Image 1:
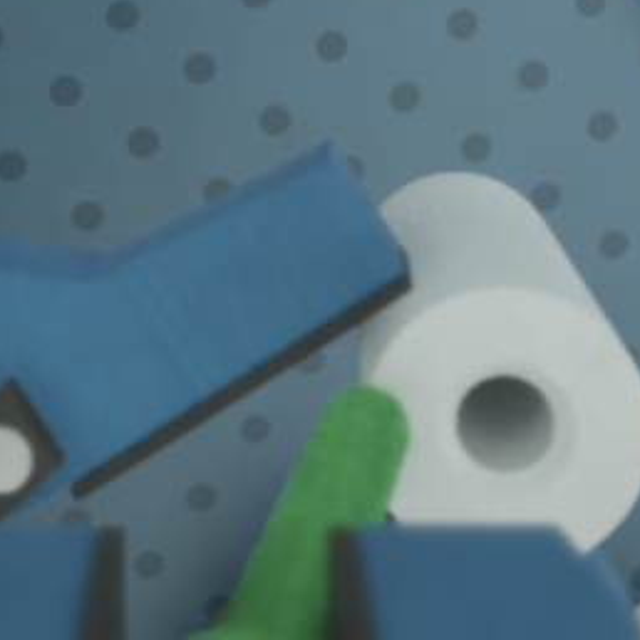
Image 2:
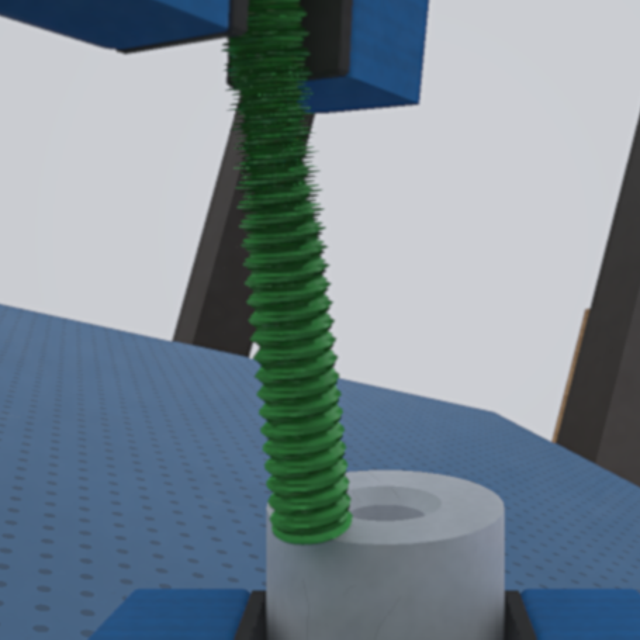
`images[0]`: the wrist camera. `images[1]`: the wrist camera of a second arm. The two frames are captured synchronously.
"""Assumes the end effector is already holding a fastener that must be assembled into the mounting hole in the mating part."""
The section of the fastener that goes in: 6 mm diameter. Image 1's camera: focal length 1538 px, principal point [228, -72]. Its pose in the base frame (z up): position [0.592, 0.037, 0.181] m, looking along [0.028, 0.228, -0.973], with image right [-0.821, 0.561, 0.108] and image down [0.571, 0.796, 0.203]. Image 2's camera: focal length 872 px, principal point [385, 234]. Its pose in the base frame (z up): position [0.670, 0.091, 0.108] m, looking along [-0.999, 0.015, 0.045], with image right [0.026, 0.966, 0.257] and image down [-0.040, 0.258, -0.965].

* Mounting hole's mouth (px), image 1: [506, 430]
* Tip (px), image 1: [366, 426]
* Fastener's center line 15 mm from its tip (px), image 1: [331, 512]
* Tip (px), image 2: [312, 527]
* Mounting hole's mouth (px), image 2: [385, 502]
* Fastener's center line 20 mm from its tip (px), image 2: [285, 252]
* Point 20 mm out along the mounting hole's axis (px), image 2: [385, 253]
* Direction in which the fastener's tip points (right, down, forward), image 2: [0.08, 0.99, 0.12]
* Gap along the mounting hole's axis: 0.05 cm
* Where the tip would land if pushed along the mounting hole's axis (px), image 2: [312, 535]
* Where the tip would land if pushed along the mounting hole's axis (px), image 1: [366, 423]
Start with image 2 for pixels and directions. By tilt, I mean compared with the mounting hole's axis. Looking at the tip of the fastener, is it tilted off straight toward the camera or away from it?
Away
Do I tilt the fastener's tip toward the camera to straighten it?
Yes.
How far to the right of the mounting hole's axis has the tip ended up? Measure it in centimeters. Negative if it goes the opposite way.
-0.55
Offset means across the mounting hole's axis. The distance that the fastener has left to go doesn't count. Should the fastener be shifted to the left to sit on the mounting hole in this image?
No
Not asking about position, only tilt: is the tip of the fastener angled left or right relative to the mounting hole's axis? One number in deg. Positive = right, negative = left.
5.0
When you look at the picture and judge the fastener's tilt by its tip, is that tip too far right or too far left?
The tip is too far right.
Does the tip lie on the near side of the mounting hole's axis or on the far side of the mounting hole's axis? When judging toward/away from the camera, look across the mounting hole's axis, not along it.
Near side
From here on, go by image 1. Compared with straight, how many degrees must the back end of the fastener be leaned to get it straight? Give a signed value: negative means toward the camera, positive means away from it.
+1.6°
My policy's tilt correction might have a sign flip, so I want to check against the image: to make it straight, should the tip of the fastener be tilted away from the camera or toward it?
The tip should be tilted toward the camera.
